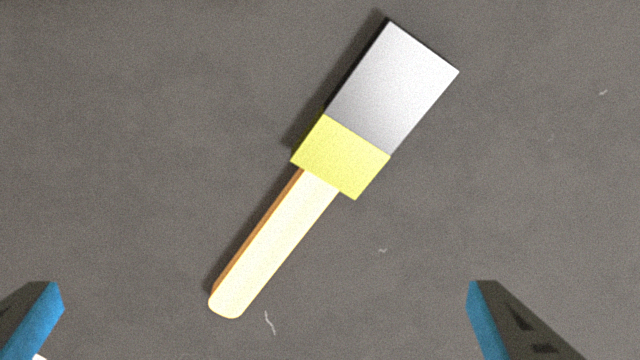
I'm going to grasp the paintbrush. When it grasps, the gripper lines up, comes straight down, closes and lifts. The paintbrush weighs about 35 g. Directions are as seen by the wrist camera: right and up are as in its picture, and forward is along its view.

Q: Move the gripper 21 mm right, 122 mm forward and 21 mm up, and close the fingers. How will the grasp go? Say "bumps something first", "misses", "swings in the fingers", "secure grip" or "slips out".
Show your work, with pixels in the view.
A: Open fingertips: (249, 185) and (434, 185)
Their height above the table: 15 mm
Way in: clear.
Between the pads: nothing. They close 2 mm short of it.
Answer: misses
